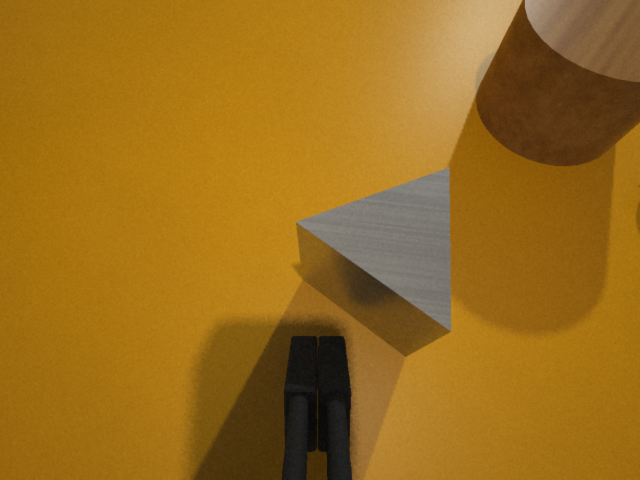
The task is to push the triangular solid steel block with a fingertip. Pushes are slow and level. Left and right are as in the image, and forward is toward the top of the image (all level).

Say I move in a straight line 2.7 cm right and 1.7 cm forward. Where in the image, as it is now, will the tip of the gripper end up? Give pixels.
(403, 305)

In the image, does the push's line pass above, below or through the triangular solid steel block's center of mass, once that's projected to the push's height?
Below it

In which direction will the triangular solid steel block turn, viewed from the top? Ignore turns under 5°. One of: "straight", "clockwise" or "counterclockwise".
counterclockwise

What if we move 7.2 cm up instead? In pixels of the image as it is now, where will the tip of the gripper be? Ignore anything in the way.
(318, 296)
